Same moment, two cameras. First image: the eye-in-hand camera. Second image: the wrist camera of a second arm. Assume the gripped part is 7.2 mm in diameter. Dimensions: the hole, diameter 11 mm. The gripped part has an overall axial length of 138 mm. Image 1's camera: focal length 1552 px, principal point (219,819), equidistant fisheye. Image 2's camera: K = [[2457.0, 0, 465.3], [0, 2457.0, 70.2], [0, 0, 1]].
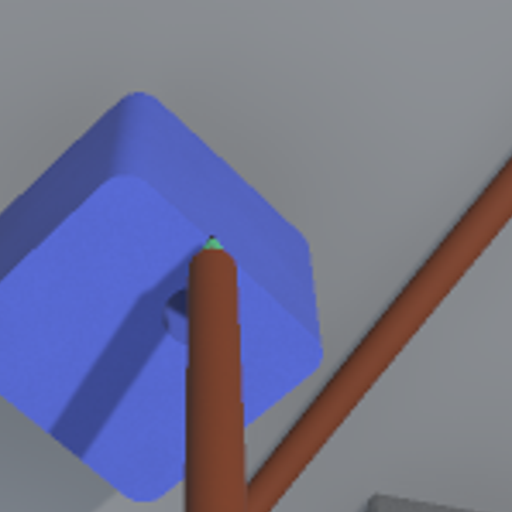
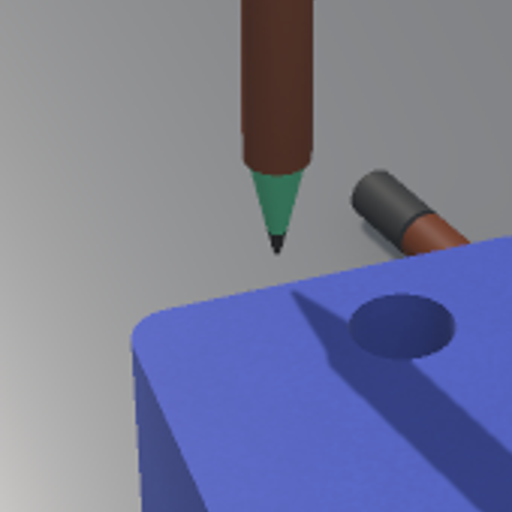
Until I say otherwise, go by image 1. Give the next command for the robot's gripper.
Move the gripped part 0.2 cm left and 1.5 cm to the far side. Then push it straight in.
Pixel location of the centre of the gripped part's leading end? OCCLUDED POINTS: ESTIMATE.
(212,237)
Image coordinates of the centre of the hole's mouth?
(197,317)
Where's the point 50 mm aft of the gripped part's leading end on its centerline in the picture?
(214,395)
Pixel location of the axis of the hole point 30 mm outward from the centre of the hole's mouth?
(194,406)
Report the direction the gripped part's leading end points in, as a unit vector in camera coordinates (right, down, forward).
[-0.01, -0.71, 0.70]
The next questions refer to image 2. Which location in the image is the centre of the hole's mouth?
(402,326)
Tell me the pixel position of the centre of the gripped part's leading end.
(277,252)
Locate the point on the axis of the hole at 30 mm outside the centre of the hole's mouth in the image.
(404,75)
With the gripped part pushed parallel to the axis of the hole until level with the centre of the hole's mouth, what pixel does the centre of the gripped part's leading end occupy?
(277,276)
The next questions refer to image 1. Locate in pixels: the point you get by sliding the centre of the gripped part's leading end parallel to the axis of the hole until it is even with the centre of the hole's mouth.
(212,230)
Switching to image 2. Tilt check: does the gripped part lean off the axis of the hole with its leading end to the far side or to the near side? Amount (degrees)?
0 degrees
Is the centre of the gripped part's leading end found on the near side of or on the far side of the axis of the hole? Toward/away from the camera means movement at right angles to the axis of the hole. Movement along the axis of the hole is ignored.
far side
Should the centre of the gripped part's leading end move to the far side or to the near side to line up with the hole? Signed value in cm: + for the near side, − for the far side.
0.9
